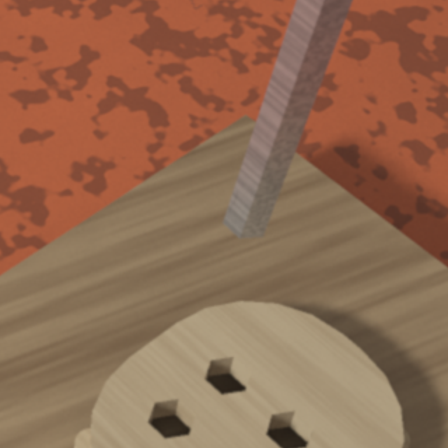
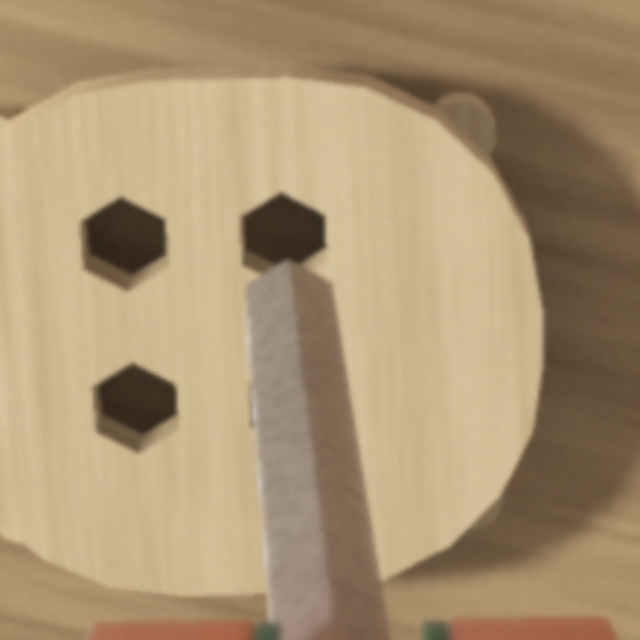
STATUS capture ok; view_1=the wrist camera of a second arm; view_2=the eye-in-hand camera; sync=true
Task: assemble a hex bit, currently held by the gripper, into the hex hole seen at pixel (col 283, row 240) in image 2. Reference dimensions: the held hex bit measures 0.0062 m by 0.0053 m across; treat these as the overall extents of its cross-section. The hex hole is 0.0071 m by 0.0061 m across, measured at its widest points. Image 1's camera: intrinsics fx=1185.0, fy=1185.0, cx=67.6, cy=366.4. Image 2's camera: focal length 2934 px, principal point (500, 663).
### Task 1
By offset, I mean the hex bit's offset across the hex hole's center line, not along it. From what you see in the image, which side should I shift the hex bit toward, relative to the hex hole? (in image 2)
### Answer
The left

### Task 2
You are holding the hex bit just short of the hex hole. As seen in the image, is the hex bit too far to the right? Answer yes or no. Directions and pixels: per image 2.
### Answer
Yes

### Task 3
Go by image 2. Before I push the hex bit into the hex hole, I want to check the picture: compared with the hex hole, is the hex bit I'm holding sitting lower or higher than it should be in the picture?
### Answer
higher

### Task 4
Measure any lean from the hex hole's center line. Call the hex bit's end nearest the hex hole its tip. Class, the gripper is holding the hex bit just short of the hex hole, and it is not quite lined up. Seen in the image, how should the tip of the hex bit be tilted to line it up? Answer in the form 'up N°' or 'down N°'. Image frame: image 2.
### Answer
down 3°

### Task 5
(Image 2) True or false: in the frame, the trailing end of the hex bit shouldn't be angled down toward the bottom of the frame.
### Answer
True

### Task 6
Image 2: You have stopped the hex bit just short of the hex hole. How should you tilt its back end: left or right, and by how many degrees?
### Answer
Left, 4°
